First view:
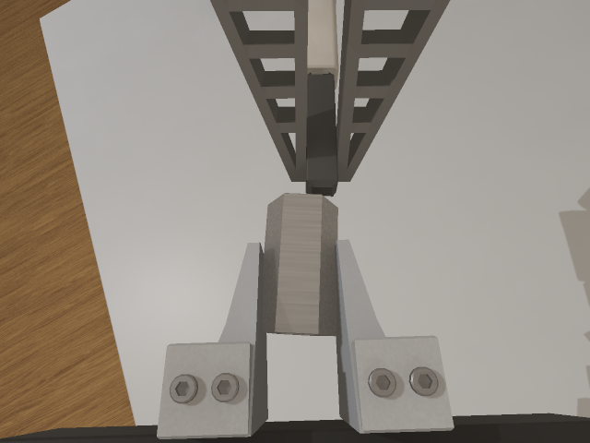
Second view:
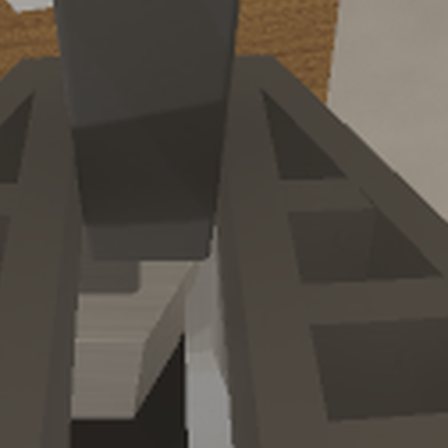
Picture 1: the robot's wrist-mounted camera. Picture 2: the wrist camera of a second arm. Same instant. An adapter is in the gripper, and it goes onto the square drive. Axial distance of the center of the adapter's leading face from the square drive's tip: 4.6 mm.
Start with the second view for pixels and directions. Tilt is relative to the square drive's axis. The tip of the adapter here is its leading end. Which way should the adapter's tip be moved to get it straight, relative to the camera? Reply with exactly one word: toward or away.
away
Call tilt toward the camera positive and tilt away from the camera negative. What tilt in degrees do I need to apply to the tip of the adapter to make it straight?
-3.0°
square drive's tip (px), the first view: [321, 191]
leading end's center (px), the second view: [81, 238]
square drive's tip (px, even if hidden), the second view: [149, 215]
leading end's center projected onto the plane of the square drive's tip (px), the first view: [302, 191]
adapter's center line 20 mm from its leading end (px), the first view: [299, 271]
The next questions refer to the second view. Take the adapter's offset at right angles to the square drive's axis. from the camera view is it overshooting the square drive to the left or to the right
to the left
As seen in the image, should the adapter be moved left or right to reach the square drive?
Right
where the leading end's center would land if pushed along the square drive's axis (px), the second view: [78, 217]
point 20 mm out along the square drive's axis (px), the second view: [149, 296]
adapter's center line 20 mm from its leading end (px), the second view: [84, 303]
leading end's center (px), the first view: [302, 205]
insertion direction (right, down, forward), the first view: [0.01, -0.93, 0.37]
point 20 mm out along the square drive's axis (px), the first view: [322, 255]
